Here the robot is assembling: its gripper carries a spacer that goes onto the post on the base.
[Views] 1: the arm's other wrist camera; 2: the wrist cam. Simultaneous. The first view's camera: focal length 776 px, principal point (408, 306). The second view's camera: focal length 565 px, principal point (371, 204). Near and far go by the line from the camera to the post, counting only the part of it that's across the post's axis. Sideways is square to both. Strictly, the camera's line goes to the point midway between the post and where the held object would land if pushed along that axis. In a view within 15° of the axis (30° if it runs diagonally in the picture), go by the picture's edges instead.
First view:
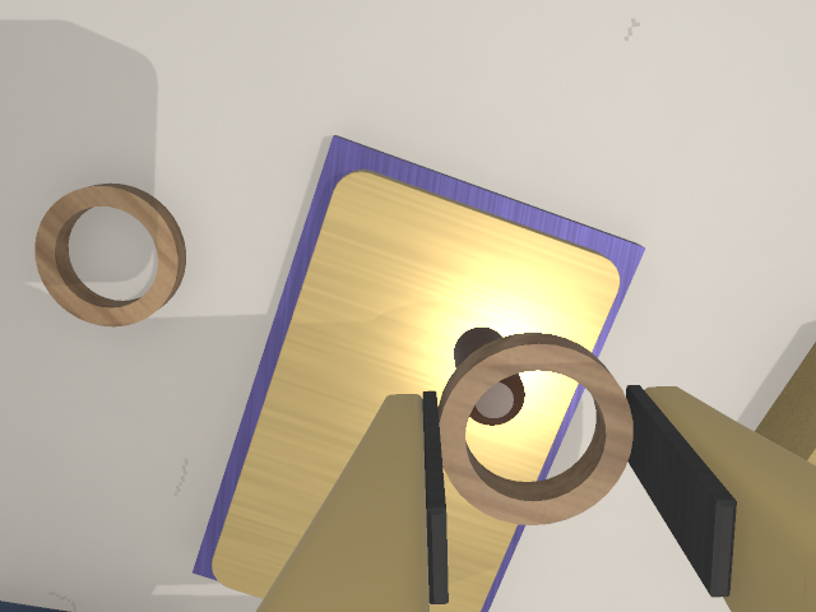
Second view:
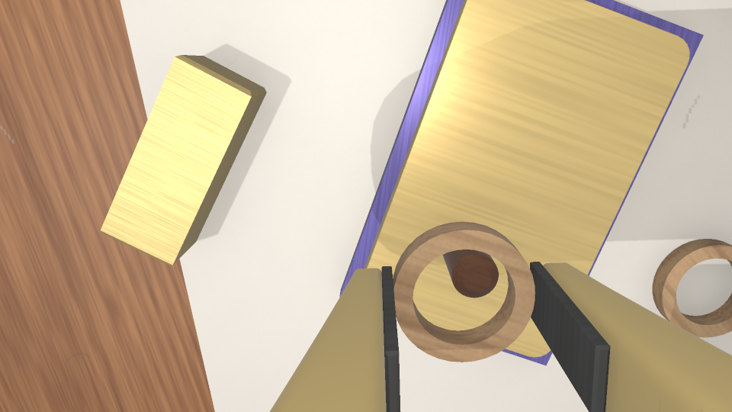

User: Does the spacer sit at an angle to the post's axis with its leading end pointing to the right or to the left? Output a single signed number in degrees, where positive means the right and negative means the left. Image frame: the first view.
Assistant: 0
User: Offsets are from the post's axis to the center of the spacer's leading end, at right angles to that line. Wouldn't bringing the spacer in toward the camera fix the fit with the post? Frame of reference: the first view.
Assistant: Yes
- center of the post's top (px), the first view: (494, 400)
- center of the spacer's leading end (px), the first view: (529, 420)
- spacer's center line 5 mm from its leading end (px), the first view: (534, 434)
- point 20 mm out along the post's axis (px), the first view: (510, 457)
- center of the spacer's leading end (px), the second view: (459, 286)
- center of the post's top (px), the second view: (476, 279)
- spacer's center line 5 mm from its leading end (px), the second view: (463, 296)
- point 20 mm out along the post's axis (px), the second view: (497, 322)
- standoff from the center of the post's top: 5.8 mm
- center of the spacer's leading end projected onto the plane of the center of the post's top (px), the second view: (455, 275)
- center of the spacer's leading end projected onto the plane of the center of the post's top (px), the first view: (523, 406)
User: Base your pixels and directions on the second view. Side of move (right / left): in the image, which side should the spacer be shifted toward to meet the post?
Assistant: Right
